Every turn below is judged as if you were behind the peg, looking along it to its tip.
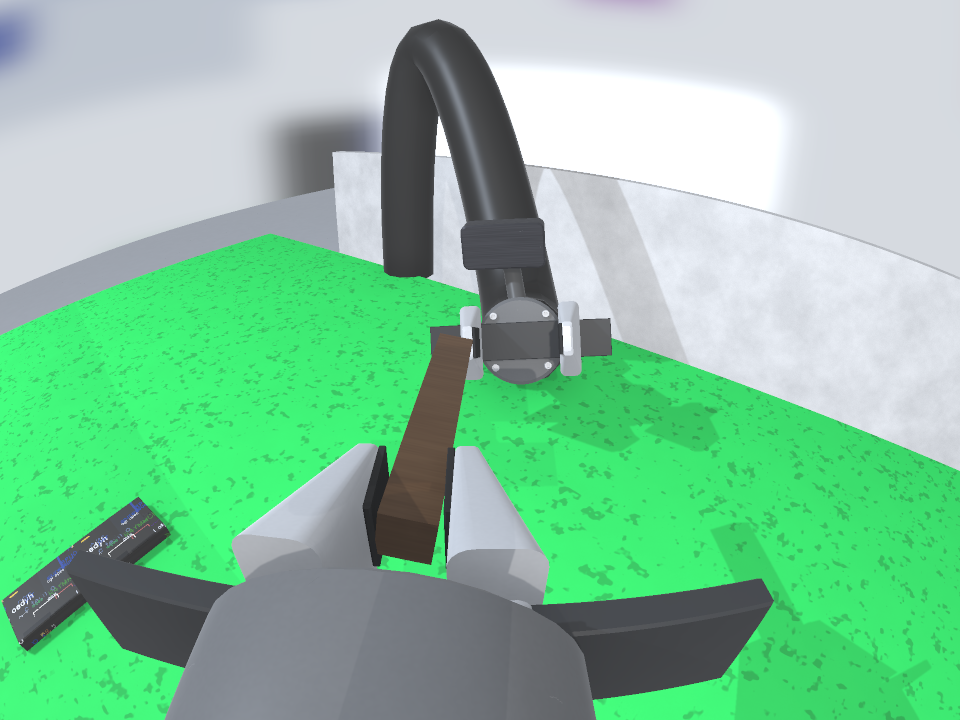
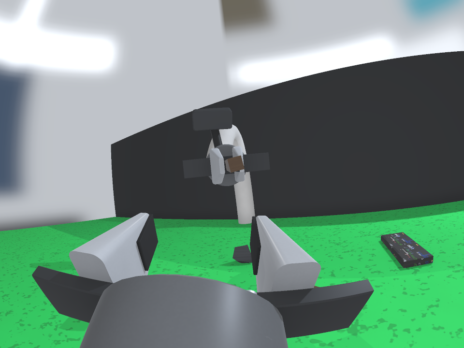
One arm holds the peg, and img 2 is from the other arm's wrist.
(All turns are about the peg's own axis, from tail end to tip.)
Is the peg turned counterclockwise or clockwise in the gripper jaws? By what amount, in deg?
10° clockwise
